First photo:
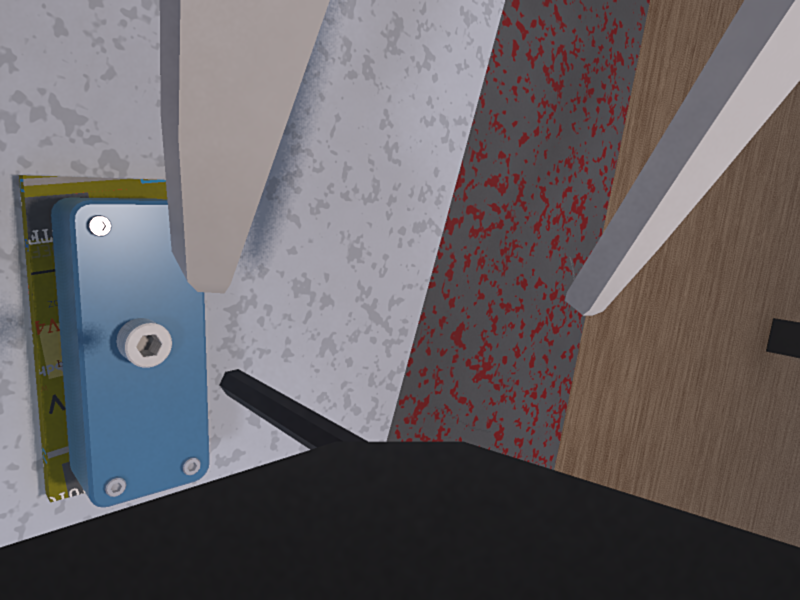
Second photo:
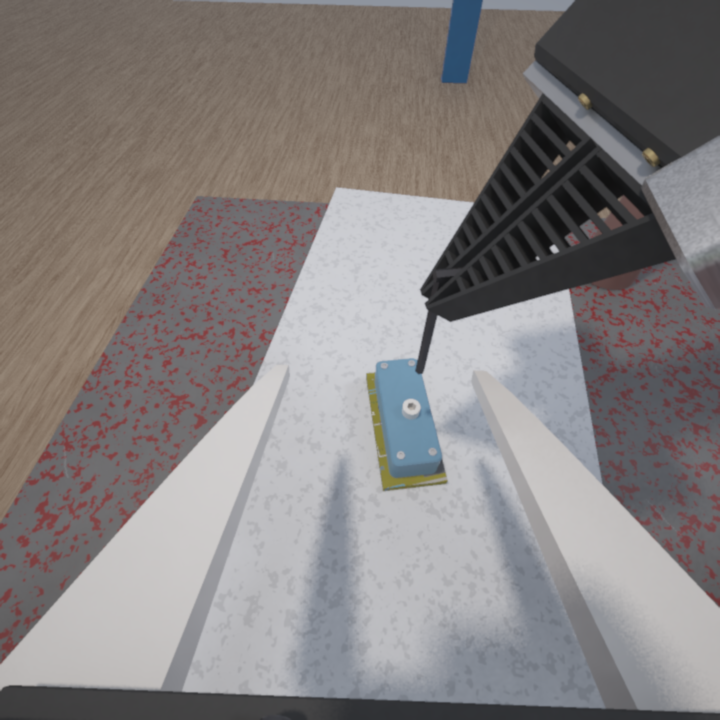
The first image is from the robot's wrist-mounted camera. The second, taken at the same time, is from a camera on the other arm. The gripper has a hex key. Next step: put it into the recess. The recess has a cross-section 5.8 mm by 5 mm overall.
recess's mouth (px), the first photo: [149, 345]
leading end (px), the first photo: [231, 381]
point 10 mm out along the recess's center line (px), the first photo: [164, 355]
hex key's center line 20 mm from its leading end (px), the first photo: [288, 415]
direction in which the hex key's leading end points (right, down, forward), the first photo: [-0.64, -0.16, 0.75]
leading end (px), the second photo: [419, 370]
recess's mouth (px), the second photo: [411, 406]
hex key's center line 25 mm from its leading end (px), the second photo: [426, 339]
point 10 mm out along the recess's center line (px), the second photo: [413, 397]
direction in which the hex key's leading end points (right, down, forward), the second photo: [0.00, 0.58, 0.81]
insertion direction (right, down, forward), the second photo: [0.00, 0.58, 0.81]
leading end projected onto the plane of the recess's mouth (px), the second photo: [410, 410]
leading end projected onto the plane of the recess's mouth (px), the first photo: [154, 334]
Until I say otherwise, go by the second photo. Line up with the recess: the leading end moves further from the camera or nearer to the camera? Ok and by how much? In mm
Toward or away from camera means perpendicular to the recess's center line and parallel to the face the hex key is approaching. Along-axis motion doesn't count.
2.7 mm further
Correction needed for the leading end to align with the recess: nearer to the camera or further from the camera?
further
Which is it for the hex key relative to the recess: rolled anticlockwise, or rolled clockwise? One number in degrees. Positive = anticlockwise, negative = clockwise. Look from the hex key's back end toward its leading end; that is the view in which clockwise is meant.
2
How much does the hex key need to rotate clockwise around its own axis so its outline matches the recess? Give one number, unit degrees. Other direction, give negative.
2
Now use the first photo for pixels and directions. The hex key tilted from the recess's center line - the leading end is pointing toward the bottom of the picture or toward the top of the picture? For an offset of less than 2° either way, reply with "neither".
neither
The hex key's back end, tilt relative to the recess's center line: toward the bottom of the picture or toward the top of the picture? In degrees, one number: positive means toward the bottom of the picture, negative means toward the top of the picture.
0
